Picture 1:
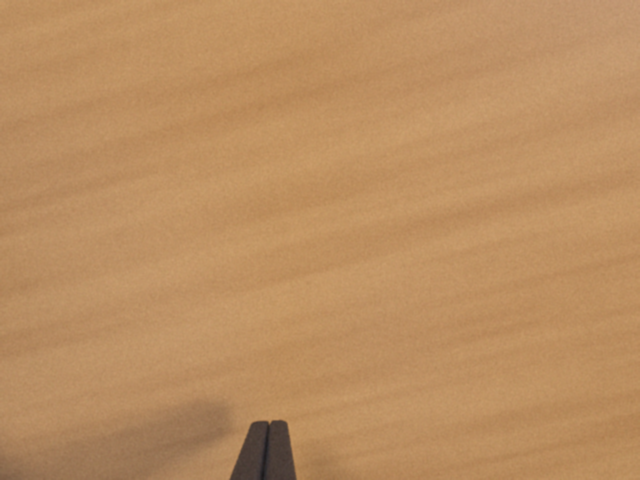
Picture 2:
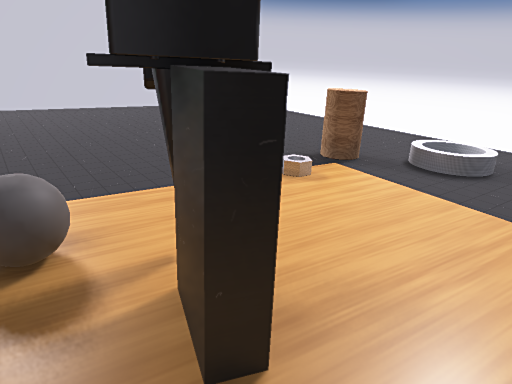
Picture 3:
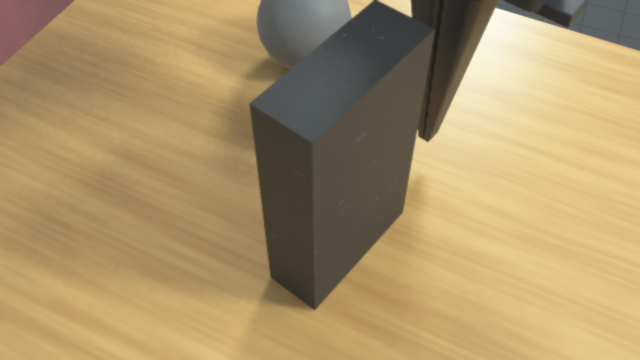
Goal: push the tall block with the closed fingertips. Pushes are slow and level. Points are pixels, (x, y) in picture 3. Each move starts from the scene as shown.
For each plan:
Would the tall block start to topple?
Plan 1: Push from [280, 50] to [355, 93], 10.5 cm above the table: Yes.
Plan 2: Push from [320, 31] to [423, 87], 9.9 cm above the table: Yes.
